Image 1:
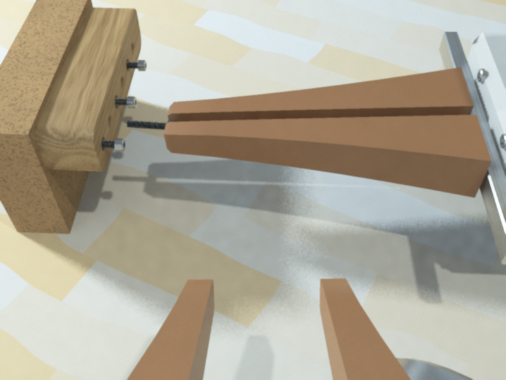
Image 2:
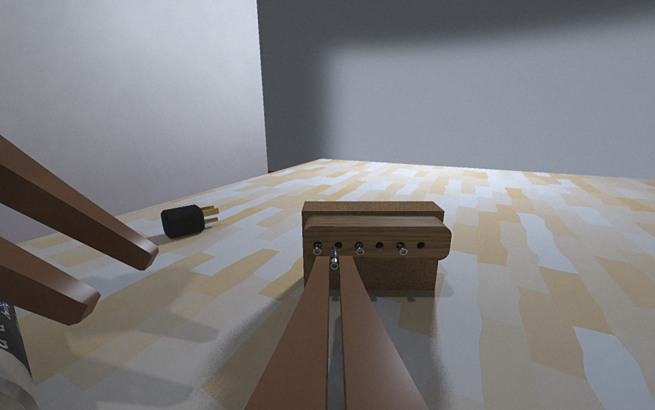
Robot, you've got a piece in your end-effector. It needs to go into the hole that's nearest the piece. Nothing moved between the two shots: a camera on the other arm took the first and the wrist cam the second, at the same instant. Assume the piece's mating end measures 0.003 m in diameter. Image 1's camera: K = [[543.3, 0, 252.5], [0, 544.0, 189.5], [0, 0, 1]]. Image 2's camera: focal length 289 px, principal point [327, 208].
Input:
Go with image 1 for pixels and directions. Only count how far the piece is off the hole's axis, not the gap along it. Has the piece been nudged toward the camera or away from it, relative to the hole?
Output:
Toward it
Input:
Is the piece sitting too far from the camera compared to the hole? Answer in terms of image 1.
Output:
No
